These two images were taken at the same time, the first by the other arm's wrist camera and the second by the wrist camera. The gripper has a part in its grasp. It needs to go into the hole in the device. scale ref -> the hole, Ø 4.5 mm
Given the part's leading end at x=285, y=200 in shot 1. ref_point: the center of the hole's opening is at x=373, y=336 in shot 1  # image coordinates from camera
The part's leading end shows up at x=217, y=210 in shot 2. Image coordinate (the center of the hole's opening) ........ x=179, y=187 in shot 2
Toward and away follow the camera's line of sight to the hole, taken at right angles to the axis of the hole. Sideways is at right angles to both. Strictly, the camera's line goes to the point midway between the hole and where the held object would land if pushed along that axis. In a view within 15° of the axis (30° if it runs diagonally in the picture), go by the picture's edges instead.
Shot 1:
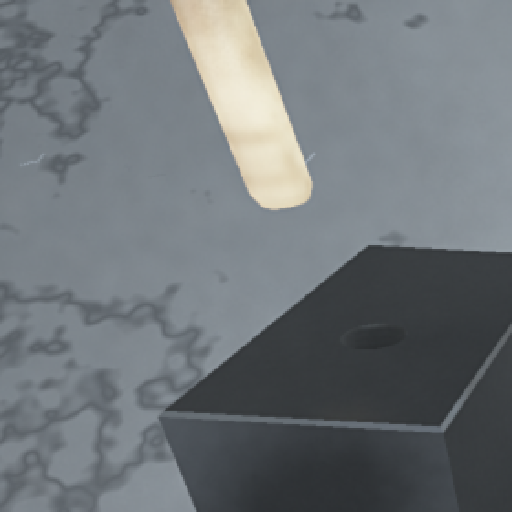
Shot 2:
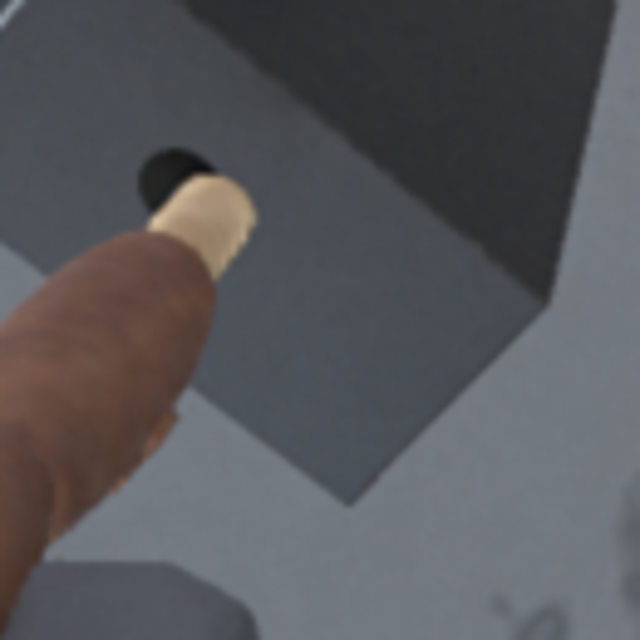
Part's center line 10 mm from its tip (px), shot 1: x=224, y=41
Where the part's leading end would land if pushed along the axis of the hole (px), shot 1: x=319, y=324

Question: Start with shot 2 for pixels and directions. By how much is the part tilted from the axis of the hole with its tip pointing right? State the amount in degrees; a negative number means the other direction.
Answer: +3
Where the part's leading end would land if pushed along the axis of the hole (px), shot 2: x=254, y=145
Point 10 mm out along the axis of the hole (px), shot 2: x=133, y=260

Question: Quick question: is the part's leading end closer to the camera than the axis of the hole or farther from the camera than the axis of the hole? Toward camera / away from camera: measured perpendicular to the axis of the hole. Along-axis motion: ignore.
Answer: Closer
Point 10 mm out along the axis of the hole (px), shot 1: x=341, y=198
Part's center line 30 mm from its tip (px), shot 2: x=43, y=425

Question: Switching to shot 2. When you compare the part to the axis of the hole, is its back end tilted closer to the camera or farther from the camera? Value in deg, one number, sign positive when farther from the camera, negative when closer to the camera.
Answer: -5

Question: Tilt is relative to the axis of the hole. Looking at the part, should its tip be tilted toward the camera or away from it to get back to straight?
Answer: toward

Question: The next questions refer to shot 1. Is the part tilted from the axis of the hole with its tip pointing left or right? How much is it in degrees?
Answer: Right, 6°

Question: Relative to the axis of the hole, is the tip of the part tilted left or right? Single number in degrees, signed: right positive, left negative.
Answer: +6
